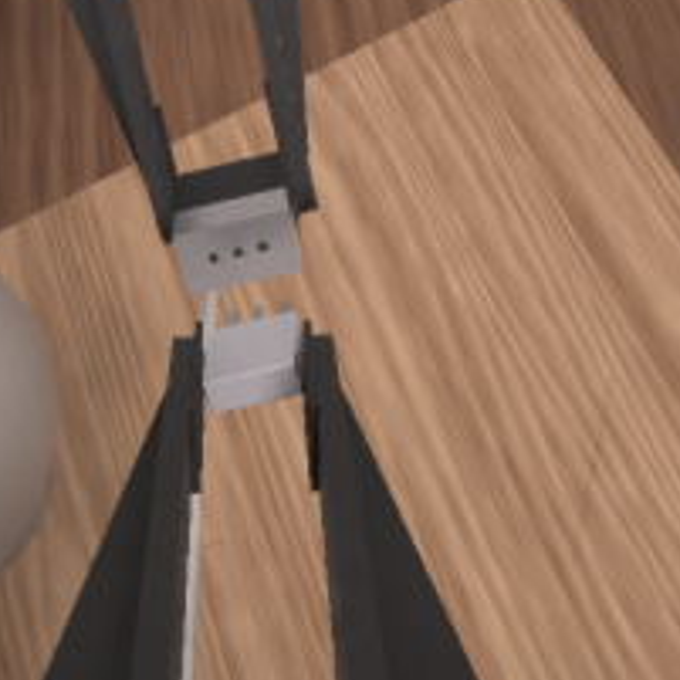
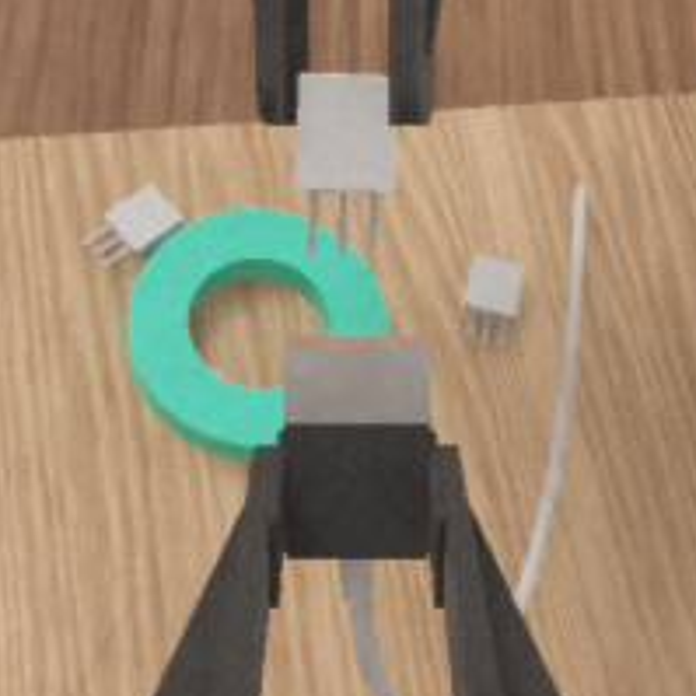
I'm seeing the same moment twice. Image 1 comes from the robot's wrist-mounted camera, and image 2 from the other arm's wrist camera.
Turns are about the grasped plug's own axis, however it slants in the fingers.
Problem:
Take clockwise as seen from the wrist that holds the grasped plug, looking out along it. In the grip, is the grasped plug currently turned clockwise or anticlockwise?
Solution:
Anticlockwise
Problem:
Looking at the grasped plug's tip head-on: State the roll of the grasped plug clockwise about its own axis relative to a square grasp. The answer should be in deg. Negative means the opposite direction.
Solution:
15
